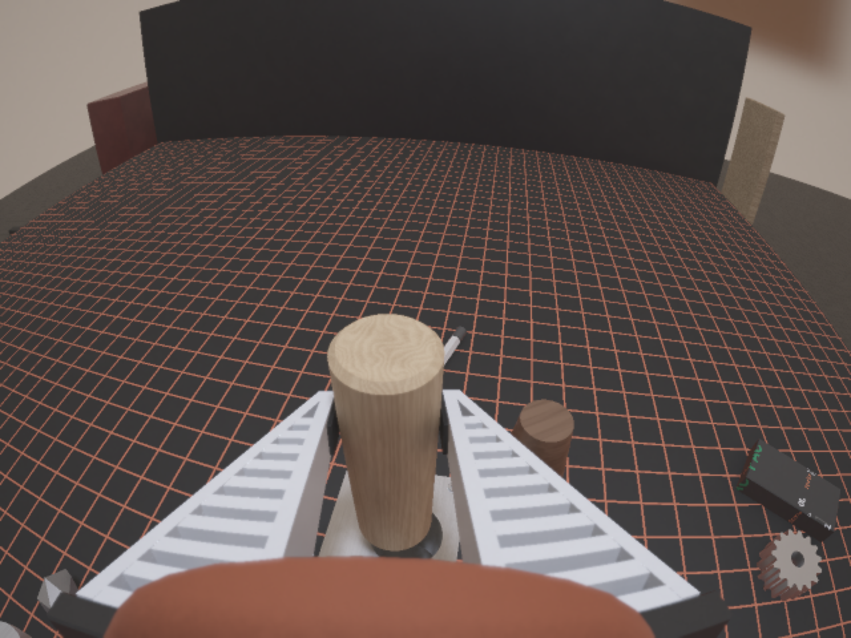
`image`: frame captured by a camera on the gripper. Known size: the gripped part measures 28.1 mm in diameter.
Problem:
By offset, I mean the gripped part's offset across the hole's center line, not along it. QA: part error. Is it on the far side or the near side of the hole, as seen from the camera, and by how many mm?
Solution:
Far side, 1.4 mm

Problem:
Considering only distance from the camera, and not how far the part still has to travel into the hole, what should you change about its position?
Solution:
Move it closer to the camera

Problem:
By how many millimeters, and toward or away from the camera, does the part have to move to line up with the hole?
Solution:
1.4 mm toward the camera.

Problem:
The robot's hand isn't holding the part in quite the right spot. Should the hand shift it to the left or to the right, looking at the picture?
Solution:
It should shift it to the right.
